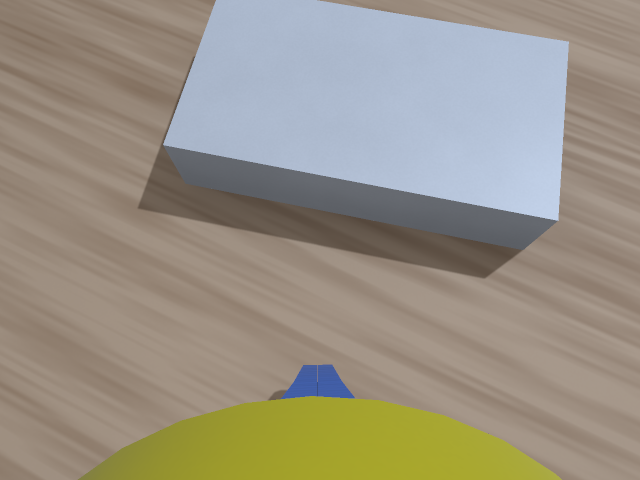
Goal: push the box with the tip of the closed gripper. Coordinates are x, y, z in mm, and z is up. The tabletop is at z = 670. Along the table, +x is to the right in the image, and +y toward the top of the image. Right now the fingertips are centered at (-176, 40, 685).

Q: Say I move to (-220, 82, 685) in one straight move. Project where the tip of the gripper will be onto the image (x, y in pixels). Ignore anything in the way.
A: (186, 246)

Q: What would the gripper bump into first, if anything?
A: Nothing

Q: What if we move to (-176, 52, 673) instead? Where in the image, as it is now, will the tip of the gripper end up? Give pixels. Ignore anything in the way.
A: (318, 340)

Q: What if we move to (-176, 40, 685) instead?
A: (317, 375)
